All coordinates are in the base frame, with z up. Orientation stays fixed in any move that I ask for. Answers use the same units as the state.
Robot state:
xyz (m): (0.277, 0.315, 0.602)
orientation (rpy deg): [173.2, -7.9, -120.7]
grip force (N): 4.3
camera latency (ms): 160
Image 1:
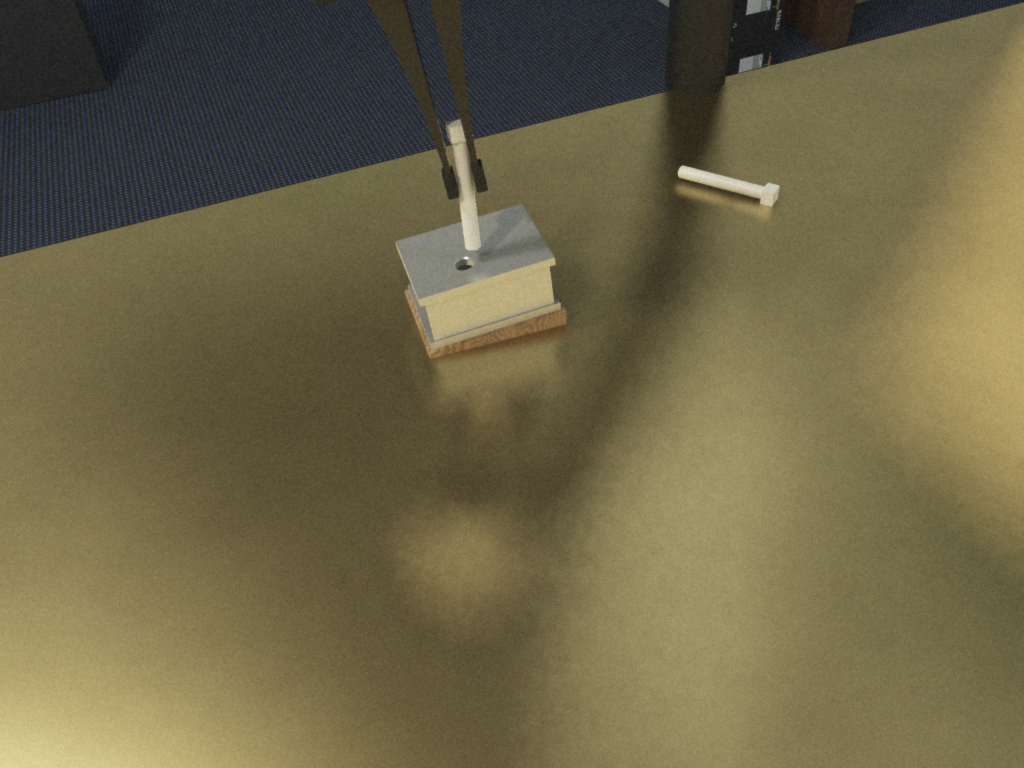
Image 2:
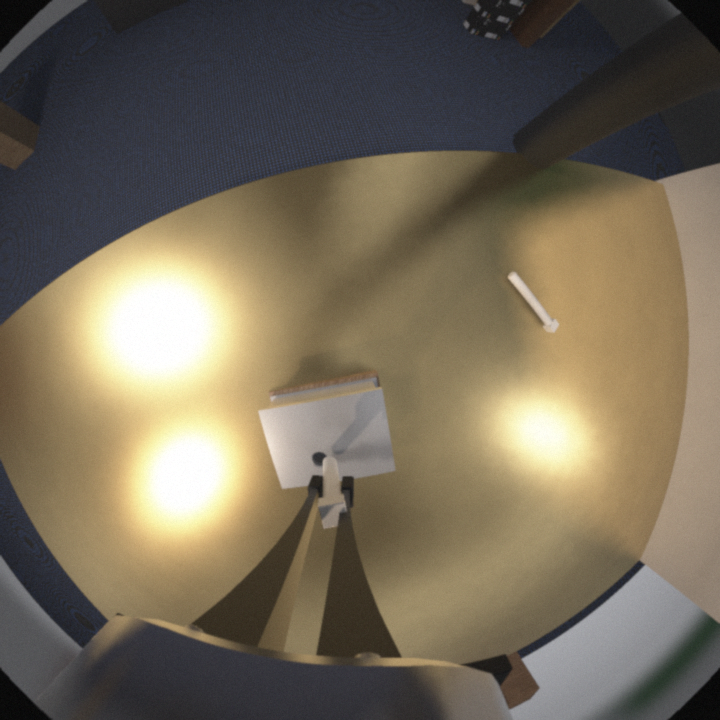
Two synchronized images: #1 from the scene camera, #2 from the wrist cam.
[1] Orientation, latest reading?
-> [173.2, -7.9, -120.7]
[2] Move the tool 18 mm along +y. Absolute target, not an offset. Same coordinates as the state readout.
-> (0.277, 0.333, 0.602)
